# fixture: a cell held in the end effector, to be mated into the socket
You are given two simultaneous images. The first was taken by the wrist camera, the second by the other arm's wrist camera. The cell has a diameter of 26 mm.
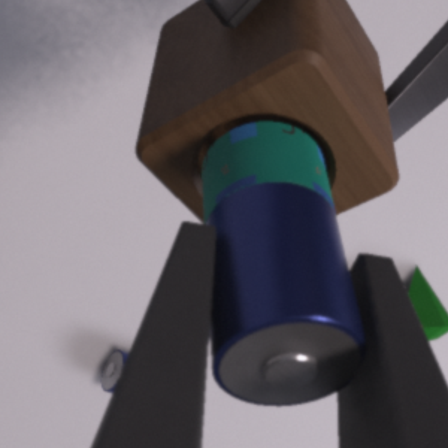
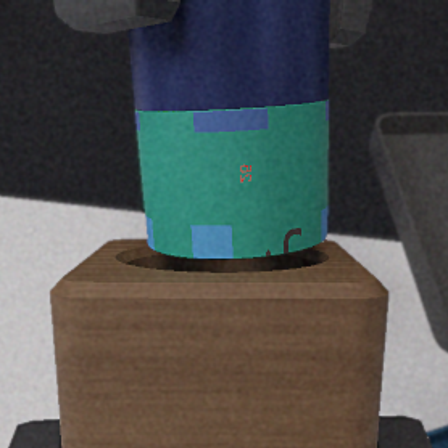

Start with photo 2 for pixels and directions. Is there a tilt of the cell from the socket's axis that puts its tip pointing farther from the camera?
yes
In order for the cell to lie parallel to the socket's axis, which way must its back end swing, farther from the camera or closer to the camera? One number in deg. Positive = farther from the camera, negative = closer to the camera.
5
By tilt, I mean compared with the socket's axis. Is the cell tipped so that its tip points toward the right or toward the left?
Its tip points toward the right.
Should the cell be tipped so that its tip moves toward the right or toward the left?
Its tip should move toward the left.
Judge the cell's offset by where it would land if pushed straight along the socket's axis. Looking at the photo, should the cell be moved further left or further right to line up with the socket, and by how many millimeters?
Further left, 2.2 mm
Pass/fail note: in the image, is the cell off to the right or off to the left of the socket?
Off to the right
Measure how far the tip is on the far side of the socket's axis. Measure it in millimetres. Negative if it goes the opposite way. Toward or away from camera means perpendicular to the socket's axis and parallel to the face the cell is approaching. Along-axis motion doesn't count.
-1.2
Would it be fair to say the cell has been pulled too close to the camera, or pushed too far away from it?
pulled
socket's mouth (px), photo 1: (264, 172)
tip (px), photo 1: (262, 171)
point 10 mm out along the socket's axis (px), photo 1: (263, 204)
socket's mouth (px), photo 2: (222, 255)
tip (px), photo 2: (237, 239)
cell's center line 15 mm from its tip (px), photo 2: (232, 130)
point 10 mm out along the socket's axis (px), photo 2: (222, 185)
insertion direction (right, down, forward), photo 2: [0.00, 0.94, 0.34]
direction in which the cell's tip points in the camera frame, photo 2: [0.05, 0.90, 0.43]
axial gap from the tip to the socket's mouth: 2.4 mm
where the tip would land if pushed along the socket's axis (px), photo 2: (237, 256)
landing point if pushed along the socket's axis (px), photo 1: (263, 164)
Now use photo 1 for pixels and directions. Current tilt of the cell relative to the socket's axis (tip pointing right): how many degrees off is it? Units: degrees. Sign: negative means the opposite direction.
-6
